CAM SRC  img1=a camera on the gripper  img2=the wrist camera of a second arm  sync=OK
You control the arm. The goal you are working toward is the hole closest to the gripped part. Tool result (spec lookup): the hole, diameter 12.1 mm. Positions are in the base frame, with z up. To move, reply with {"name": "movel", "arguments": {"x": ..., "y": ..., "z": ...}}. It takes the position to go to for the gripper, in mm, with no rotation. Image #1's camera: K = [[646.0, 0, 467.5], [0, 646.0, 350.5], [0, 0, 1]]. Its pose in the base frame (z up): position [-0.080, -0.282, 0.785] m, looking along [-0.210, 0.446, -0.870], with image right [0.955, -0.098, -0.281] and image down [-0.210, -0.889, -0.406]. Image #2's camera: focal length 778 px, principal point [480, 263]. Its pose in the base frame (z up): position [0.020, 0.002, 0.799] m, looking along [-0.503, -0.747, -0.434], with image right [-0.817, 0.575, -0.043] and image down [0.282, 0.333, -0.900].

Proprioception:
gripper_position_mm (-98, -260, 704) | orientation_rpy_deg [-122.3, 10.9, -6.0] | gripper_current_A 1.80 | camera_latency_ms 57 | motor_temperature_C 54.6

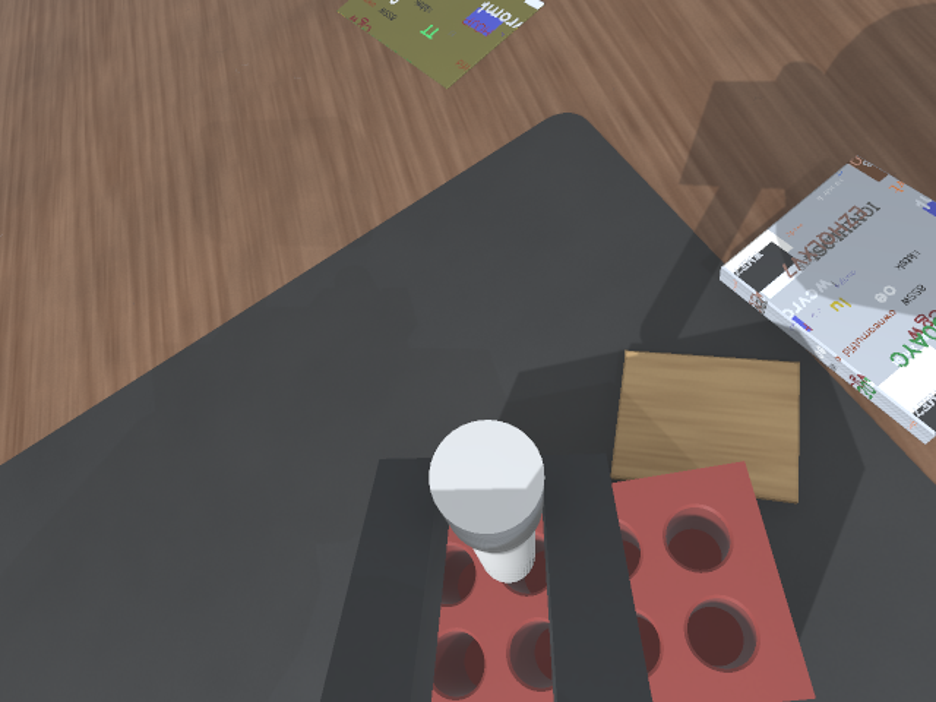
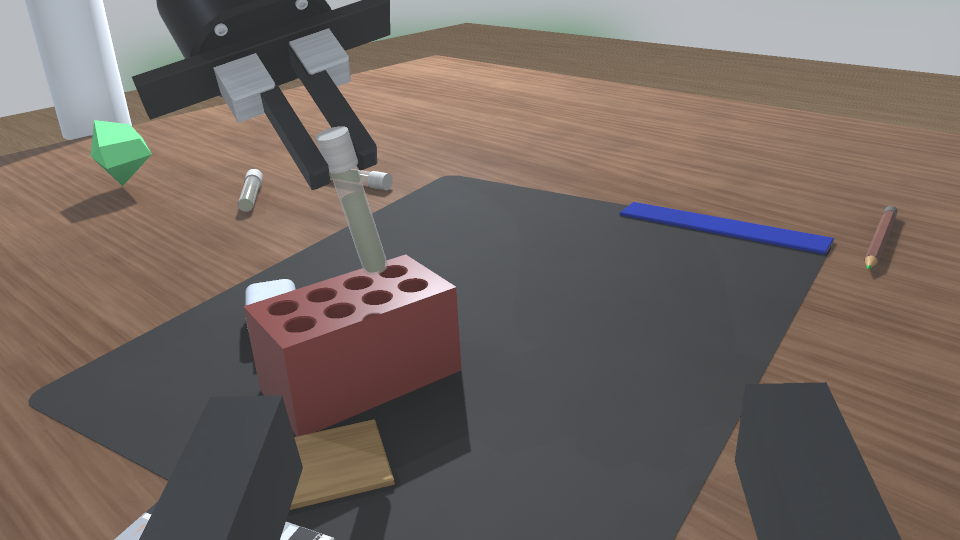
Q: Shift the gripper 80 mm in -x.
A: {"name": "movel", "arguments": {"x": -178, "y": -260, "z": 704}}
